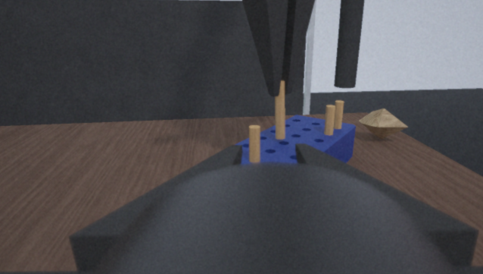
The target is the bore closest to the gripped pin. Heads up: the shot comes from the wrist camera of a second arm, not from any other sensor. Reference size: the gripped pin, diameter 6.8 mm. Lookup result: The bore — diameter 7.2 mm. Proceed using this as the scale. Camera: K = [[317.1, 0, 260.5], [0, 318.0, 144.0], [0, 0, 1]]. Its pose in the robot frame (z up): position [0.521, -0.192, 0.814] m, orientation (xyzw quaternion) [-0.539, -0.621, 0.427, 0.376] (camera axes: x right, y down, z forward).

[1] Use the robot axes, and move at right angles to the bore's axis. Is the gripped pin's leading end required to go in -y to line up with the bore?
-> no
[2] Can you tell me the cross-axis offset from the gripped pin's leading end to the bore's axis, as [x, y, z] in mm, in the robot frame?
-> [2.8, 2.9, 0.0]
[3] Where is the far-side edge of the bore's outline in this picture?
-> (283, 141)
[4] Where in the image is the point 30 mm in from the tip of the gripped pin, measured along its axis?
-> (279, 96)
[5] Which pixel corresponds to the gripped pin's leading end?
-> (280, 137)
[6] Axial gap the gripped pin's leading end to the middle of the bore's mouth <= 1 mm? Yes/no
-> no
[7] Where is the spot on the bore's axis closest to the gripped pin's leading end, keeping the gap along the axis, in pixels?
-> (284, 139)
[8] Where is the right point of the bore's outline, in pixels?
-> (289, 143)
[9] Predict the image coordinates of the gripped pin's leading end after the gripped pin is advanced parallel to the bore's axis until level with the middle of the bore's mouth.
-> (280, 141)
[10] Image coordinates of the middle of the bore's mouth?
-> (283, 143)
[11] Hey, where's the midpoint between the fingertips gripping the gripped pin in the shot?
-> (280, 95)
